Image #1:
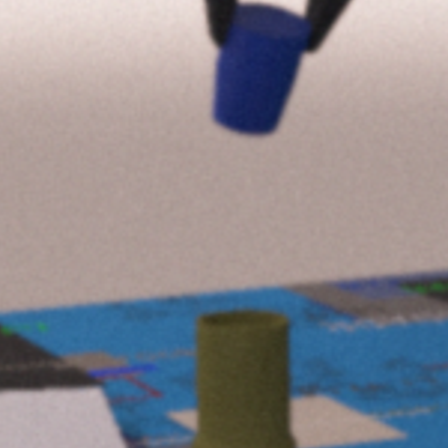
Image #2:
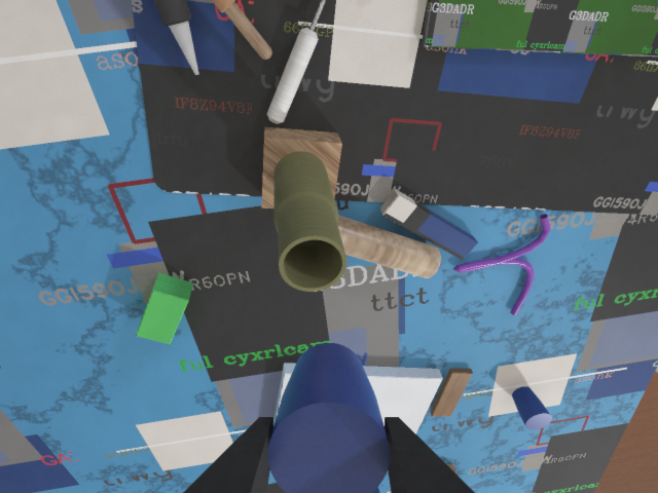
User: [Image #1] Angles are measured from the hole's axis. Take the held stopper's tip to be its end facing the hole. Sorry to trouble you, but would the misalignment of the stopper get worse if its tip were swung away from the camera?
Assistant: Yes

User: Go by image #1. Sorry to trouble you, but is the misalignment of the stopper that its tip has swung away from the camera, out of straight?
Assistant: Yes

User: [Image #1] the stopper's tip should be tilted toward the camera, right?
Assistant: yes

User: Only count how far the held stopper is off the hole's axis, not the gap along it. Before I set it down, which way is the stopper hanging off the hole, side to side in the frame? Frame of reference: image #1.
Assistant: Right

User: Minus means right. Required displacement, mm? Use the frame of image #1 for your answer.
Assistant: 1.5 mm

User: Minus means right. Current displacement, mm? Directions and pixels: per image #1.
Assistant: -1.5 mm

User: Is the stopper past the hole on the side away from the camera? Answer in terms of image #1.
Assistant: No

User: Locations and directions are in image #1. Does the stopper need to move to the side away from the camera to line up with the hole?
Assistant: Yes

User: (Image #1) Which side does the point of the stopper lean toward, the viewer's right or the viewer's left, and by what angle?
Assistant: The viewer's left, 12°

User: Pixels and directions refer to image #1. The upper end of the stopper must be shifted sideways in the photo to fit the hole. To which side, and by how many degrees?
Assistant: Left, 12°
